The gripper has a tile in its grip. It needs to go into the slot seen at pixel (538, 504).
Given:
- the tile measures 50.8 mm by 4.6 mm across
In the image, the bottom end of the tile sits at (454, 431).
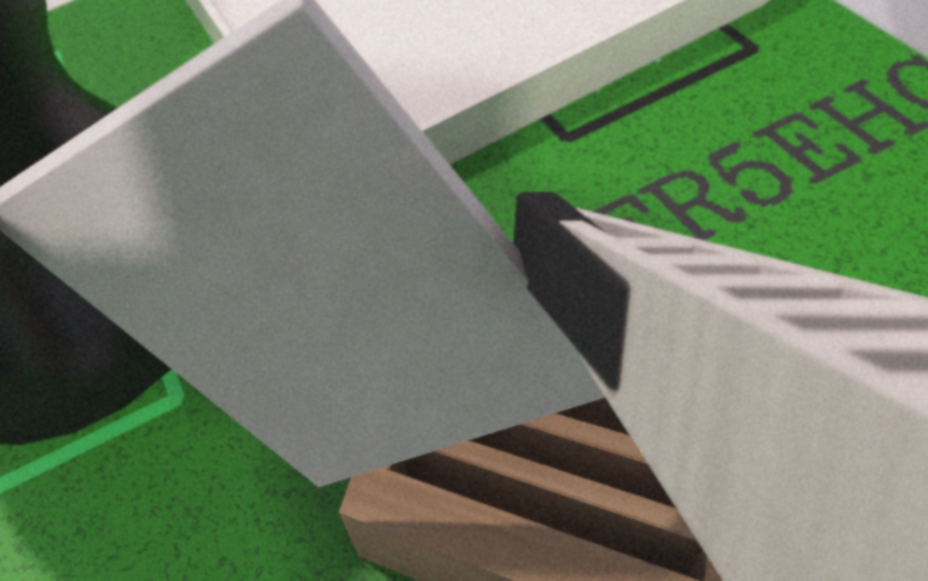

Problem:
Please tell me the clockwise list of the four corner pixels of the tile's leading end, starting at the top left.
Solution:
(320, 462), (612, 365), (620, 393), (319, 487)
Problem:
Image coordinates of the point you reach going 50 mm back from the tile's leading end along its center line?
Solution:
(248, 231)
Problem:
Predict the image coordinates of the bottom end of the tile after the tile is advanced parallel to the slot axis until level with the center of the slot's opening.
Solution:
(458, 492)
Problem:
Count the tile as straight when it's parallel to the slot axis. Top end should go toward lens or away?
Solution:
toward
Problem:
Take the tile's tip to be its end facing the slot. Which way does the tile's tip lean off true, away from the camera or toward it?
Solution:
Toward
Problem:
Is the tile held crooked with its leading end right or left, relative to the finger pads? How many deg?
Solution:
right, 39°
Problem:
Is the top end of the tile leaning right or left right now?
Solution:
Left
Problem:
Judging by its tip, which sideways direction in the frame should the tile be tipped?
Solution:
Left
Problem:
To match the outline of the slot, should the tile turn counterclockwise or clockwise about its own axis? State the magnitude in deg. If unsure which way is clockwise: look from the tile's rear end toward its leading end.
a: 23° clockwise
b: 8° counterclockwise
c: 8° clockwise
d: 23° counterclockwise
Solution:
a
